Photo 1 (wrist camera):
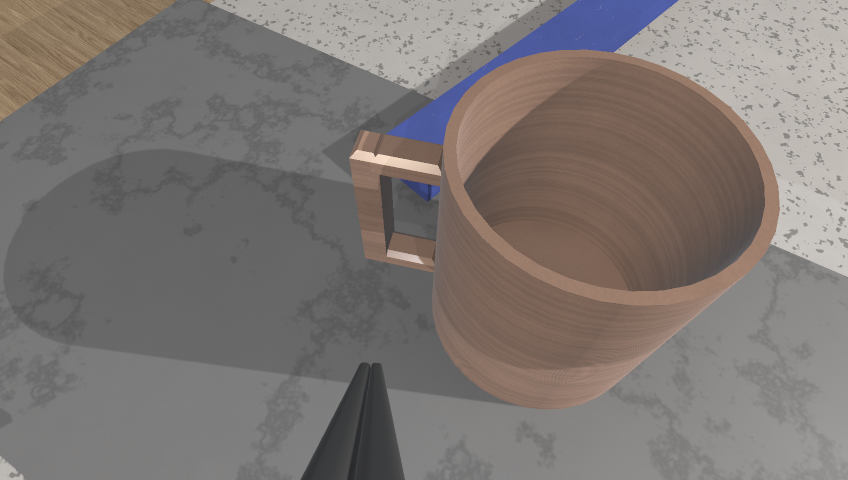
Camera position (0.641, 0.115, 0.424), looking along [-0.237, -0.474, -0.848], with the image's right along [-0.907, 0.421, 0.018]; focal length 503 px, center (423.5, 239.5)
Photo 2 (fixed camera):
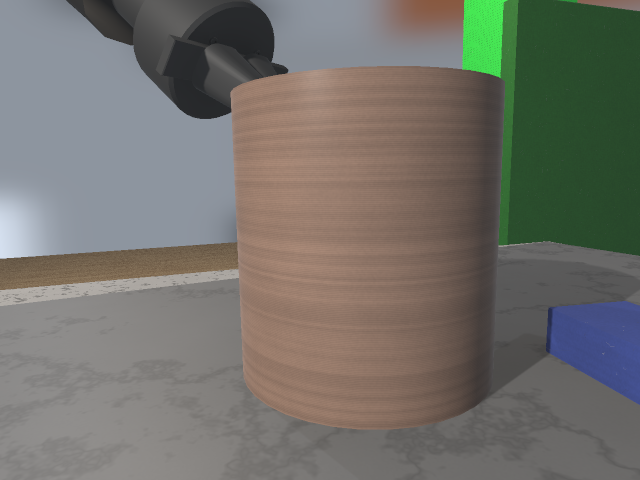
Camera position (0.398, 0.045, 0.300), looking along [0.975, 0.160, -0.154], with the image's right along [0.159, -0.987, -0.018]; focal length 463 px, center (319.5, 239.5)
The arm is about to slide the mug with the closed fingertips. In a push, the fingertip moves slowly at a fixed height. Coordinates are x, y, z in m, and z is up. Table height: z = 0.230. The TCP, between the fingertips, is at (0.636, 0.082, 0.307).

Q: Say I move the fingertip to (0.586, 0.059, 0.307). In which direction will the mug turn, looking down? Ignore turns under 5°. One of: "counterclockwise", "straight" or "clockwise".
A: straight

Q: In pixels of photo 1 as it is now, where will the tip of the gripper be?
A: (509, 237)

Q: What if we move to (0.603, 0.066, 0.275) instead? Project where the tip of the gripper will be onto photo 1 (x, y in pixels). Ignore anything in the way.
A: (458, 327)

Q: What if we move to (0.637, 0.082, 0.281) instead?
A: (374, 416)

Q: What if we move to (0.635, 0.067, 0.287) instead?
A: (359, 358)

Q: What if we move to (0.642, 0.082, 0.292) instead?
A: (351, 415)

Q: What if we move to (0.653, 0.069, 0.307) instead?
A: (283, 372)

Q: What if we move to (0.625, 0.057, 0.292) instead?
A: (380, 308)

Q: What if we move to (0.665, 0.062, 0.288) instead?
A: (247, 388)
